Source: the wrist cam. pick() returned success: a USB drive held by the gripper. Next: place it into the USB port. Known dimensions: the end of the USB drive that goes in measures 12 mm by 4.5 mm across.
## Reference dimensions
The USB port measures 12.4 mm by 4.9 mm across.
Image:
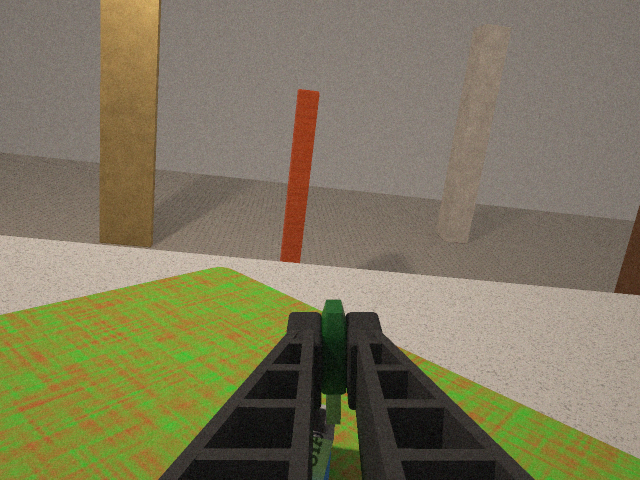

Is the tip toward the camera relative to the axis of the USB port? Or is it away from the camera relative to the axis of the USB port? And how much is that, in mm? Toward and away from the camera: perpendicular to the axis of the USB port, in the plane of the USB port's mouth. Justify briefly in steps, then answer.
Tip at (333, 413), USB port at (319, 419)
Gap along the axis ≈ 2.8 mm
Pushed straight in, it lands at (331, 421)
Its miss has a component of 1.8 px away from the camera
Scale that way ≈ 1.87 px/mm
Offset = 1.8 / 1.87 = 1.0 mm
=> away, 1.0 mm
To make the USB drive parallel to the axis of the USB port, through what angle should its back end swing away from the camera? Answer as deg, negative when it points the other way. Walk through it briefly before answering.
Tip at (333, 413)
30 mm back along its center line: (333, 327)
If it were straight, that would be at (353, 331)
The difference has a component of 0.0 px toward the camera
At about 1.41 px/mm, that's 0.0 / 1.41 = 0.0 mm
Its back end leans asin(0.0 / 30) = 0° that way
=> 0
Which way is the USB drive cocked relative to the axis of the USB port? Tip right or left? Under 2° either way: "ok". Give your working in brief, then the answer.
Tip at (333, 413)
30 mm back along its center line: (333, 327)
If it were straight, that would be at (353, 331)
The difference has a component of 20.3 px left
At about 3.26 px/mm, that's 20.3 / 3.26 = 6.2 mm
Its back end leans asin(6.2 / 30) = 12° that way, so its tip points right
=> right
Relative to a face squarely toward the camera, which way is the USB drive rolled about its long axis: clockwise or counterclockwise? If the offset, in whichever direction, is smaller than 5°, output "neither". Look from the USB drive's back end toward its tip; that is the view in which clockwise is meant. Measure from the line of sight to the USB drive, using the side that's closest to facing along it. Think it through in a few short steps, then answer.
Across its tip, its midline runs from (326, 413) to (340, 413)
Square to the camera, that would run from (326, 413) to (340, 414)
So it's rolled about 2° counterclockwise
=> neither
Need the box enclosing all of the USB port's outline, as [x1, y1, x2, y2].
[310, 406, 328, 433]
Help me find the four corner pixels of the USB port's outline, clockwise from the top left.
(314, 406), (328, 410), (326, 433), (310, 430)
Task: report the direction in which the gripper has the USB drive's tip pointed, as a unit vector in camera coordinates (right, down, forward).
[0.00, 0.97, 0.24]
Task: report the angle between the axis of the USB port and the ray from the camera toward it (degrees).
55°
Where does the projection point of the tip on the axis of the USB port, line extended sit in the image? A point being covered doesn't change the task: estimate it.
(321, 412)
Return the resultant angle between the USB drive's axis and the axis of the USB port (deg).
12°
